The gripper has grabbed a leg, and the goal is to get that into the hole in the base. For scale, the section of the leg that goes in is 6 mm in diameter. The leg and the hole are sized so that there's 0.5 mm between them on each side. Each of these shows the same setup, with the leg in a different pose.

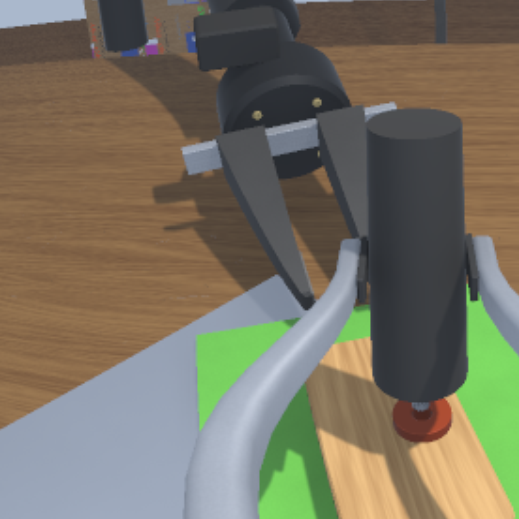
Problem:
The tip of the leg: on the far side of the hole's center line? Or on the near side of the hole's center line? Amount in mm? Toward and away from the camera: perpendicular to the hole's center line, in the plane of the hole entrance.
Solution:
5 mm to the near side
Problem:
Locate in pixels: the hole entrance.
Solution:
(422, 411)

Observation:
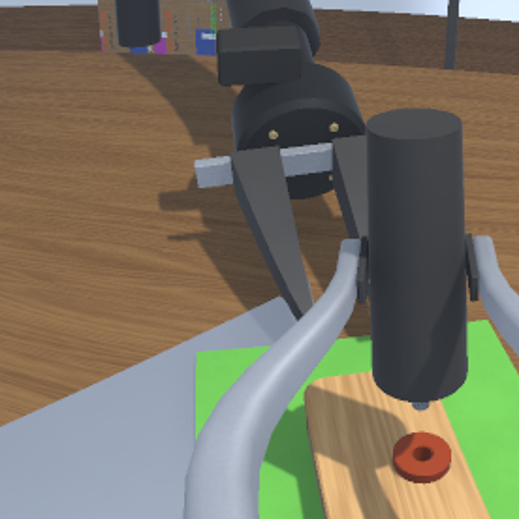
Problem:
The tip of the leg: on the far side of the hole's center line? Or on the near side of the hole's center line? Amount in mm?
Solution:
2 mm to the far side
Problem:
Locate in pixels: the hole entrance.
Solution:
(422, 452)

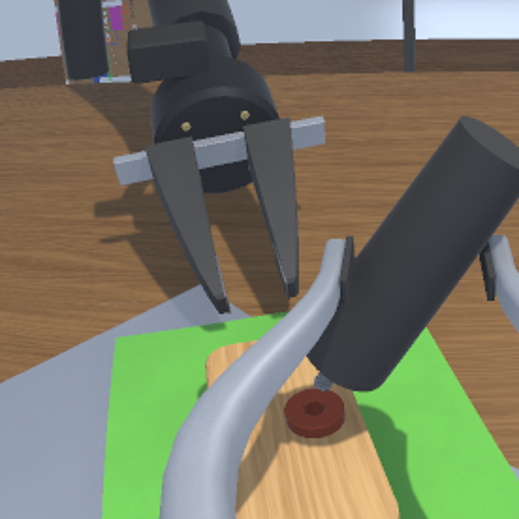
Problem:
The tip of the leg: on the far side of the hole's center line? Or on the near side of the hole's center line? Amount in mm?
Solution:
4 mm to the near side
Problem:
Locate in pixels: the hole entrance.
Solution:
(314, 407)

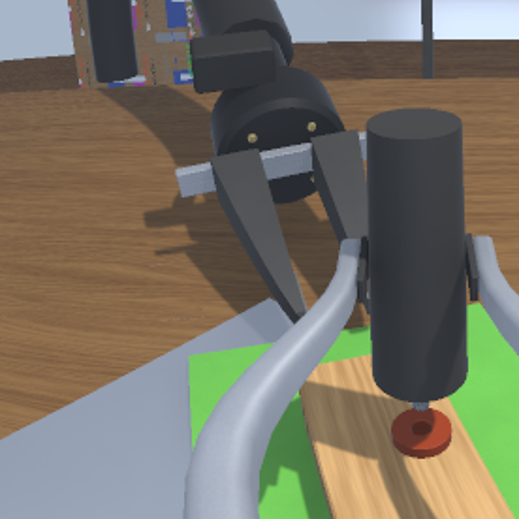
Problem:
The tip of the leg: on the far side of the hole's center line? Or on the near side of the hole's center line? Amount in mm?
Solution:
0 mm
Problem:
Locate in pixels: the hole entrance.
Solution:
(421, 427)
